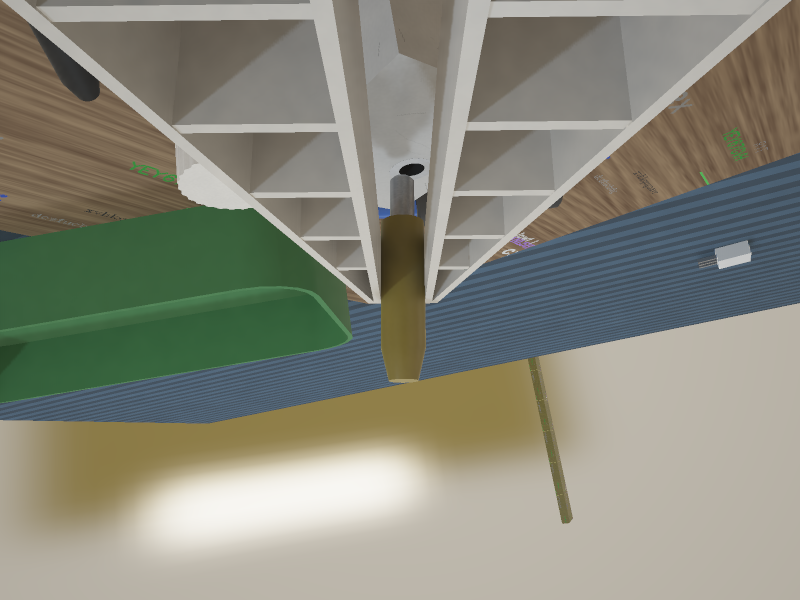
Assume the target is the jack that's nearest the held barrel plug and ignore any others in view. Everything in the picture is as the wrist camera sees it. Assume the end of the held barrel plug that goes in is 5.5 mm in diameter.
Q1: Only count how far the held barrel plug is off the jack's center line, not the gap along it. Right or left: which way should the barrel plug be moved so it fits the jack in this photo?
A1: right

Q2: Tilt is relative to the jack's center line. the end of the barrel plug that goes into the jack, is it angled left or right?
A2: right

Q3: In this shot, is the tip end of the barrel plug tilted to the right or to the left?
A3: It's tilted to the right.

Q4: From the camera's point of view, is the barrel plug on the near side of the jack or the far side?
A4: The near side.

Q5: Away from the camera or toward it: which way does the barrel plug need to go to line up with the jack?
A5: away

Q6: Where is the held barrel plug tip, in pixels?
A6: (401, 178)

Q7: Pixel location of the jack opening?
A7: (411, 169)

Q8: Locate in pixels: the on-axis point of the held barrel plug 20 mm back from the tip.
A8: (402, 261)

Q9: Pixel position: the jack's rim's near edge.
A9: (410, 163)

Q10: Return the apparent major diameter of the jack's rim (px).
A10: 26

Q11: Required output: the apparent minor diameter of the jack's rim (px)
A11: 12

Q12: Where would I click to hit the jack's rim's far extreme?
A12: (412, 175)

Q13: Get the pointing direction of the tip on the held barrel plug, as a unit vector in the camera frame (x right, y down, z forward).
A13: [-0.01, -0.96, 0.26]

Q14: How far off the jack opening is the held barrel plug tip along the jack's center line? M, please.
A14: 0.0047 m

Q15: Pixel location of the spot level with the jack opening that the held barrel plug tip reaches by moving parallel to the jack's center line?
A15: (398, 159)

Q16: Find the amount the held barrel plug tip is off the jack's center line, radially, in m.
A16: 0.0065
